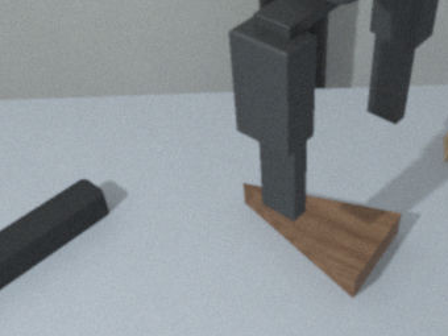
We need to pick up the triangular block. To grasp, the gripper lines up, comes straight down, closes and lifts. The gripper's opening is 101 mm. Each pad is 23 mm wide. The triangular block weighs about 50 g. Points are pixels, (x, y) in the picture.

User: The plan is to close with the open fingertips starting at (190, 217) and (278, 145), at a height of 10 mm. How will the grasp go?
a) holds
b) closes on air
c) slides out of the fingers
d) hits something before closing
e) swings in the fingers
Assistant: b
